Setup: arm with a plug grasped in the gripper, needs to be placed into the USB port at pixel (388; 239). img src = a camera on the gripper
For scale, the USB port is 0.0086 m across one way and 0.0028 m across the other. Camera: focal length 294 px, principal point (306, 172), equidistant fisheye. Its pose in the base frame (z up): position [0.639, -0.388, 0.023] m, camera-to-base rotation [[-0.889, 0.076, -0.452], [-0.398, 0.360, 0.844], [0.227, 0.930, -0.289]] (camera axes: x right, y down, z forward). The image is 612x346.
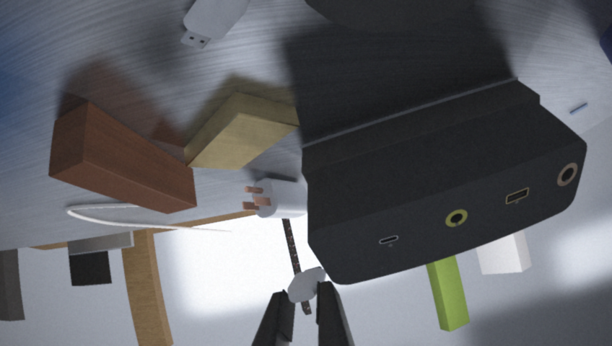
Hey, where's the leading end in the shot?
(313, 270)
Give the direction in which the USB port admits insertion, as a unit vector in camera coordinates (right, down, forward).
[0.01, -0.60, 0.80]
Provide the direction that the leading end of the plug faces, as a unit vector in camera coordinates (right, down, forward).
[0.19, -0.07, 0.98]
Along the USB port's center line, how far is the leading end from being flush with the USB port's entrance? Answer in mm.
14.7 mm
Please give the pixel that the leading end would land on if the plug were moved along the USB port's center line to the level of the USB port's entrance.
(312, 244)
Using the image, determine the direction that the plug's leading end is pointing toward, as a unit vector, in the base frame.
[-0.62, 0.73, -0.30]
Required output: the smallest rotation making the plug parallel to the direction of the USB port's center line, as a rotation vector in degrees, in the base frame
[-26, -22, 1]
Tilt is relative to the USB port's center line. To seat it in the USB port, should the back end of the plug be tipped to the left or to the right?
right
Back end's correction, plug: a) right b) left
a
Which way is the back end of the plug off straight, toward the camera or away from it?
Toward the camera, by 34°.
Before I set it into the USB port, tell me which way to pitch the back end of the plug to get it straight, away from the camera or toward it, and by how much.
Away from the camera by 34°
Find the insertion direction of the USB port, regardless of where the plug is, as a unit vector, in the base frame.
[-0.42, 0.46, -0.79]
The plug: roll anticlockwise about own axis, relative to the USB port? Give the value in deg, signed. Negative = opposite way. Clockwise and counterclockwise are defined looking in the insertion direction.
2
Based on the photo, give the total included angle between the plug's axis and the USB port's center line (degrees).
34°
